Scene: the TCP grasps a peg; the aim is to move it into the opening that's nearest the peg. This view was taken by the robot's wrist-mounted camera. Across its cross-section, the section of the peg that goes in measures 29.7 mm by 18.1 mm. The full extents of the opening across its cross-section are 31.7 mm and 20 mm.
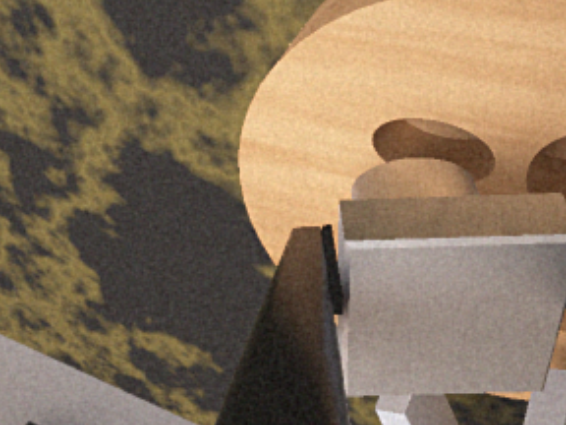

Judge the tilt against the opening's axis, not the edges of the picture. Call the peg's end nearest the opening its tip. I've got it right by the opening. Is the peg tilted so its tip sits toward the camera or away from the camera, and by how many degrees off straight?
Tip away from the camera, 12°

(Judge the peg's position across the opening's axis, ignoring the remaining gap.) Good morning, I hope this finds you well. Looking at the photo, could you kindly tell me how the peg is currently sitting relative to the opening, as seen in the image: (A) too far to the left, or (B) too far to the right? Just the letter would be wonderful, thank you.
A

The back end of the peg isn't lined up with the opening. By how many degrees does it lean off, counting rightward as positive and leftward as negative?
+22°

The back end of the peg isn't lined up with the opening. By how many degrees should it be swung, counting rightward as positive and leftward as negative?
-22°

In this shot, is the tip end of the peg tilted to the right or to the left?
It's tilted to the left.
